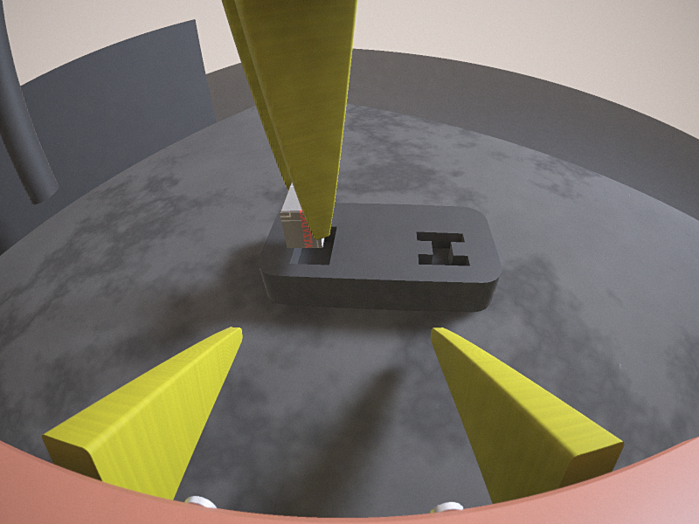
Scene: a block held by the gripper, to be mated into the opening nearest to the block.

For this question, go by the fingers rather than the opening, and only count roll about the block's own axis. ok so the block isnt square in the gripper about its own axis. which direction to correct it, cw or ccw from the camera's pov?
ccw
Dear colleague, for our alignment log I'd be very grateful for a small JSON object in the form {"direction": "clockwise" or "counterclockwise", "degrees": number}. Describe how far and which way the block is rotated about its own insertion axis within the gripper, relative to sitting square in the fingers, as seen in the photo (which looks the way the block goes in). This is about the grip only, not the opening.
{"direction": "clockwise", "degrees": 26.6}
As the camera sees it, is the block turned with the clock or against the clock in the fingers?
with
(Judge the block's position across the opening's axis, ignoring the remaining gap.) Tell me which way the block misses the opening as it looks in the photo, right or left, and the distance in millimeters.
Left, 2 millimeters
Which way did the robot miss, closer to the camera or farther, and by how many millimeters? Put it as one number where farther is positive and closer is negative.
-3 mm
